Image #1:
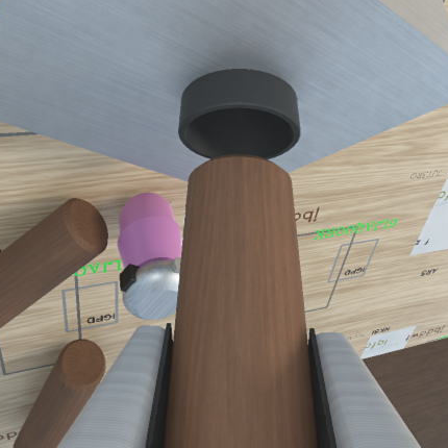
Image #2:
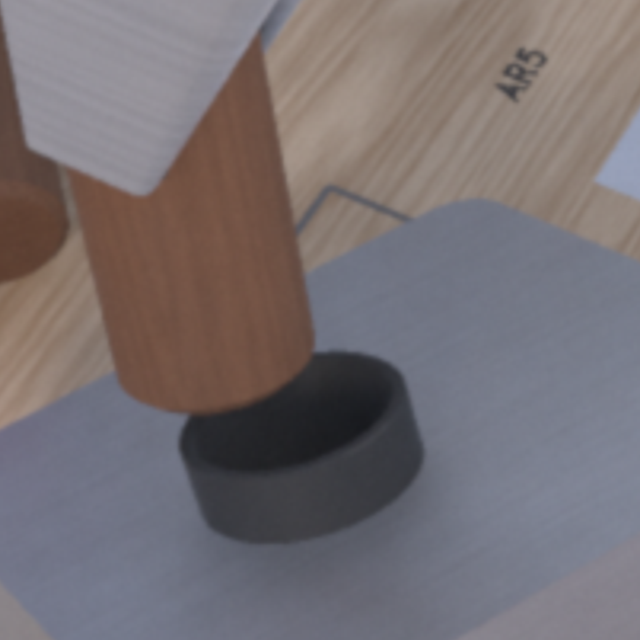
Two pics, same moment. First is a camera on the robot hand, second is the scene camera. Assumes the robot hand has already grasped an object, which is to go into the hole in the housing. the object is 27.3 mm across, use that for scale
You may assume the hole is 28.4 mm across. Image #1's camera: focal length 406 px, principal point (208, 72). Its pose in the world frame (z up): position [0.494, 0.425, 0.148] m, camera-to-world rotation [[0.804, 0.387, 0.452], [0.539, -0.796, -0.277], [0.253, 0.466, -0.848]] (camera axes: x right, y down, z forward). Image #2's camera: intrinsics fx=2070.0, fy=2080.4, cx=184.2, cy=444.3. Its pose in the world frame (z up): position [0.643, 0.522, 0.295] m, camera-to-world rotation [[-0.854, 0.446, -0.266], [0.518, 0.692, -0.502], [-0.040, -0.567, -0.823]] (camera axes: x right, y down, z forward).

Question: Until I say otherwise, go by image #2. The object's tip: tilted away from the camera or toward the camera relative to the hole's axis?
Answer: away
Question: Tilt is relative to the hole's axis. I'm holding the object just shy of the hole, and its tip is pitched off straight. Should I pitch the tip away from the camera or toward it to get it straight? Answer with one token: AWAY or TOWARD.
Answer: TOWARD
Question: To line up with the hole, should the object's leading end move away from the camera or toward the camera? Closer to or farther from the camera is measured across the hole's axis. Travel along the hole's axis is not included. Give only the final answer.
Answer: toward
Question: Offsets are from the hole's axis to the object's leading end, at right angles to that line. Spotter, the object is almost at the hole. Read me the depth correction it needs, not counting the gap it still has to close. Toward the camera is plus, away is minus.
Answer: +4.2 mm
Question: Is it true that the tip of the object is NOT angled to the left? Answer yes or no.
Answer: no
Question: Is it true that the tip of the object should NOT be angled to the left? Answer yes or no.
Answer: yes
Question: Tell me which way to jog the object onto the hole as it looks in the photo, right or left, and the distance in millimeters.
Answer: Right, 7.5 millimeters
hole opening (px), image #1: (238, 137)
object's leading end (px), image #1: (239, 177)
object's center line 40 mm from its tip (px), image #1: (239, 357)
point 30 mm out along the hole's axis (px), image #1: (239, 259)
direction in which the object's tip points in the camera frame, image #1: [0.05, -0.73, 0.69]
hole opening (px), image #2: (290, 411)
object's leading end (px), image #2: (218, 367)
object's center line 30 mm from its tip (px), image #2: (175, 166)
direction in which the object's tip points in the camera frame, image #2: [0.19, 0.83, 0.52]
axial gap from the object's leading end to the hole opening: 7.5 mm
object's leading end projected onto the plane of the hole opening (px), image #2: (233, 414)
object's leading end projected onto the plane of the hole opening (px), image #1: (239, 152)
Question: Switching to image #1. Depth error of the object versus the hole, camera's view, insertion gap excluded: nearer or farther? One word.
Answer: farther
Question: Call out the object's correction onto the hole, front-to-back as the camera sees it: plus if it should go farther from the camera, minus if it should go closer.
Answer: -8.6 mm
